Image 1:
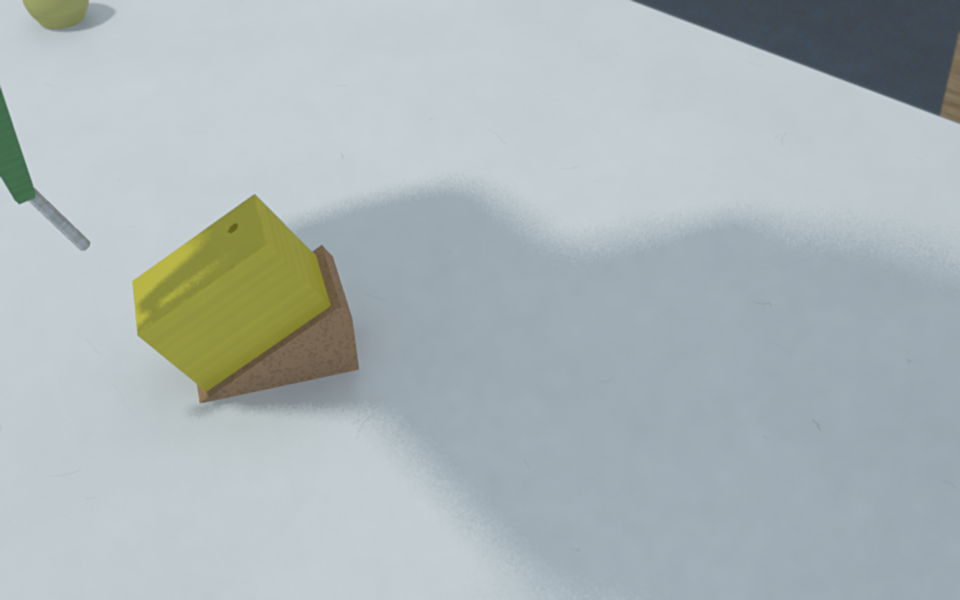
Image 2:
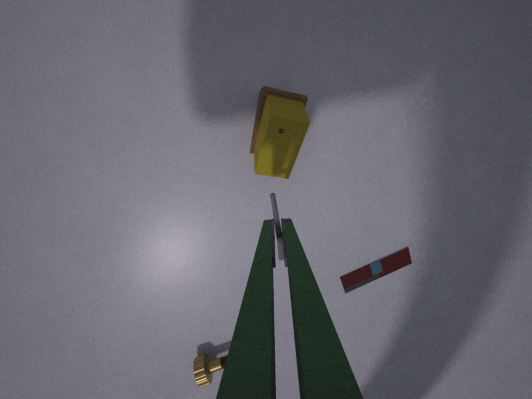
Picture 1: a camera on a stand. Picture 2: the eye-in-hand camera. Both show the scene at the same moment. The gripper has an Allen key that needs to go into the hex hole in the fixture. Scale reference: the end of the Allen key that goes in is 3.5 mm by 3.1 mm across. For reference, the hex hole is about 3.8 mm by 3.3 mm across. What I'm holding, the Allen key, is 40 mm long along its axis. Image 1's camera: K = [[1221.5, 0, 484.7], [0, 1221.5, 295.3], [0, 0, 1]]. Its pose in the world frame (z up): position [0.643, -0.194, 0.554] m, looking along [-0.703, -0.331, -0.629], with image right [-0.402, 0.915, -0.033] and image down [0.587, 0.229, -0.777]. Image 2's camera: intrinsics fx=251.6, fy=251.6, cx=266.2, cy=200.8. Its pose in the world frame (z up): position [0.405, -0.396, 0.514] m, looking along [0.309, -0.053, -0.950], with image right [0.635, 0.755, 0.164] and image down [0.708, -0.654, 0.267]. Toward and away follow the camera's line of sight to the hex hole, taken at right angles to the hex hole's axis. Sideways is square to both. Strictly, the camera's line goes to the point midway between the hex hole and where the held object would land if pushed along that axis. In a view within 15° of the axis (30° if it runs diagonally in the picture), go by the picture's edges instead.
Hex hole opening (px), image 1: (233, 228)
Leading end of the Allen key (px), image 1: (86, 246)
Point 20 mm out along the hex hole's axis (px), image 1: (184, 180)
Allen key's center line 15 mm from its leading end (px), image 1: (47, 209)
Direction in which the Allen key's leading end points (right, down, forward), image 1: [0.44, 0.61, 0.66]
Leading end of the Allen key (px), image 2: (272, 194)
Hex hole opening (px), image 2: (281, 131)
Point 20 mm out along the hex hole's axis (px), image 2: (284, 150)
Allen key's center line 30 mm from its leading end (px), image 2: (278, 230)
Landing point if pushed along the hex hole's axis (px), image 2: (270, 172)
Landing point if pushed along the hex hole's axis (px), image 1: (143, 295)
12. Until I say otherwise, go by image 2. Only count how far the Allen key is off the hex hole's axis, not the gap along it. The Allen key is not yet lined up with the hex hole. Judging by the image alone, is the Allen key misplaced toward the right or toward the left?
Toward the left
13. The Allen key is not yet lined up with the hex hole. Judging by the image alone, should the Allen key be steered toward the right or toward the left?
Toward the right
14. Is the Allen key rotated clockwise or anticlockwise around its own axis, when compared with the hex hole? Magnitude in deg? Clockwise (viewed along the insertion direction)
Unclear from this view: probably between 13° anticlockwise and 49° anticlockwise. A closer look or another angle would help.
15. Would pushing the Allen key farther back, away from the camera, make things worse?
Yes
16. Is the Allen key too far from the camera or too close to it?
Too far from the camera, by 29.5 mm.
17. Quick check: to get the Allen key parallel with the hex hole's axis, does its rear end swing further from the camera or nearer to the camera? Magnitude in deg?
Further, 3°
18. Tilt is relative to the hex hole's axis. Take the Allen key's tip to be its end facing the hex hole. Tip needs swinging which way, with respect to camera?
Toward the camera.
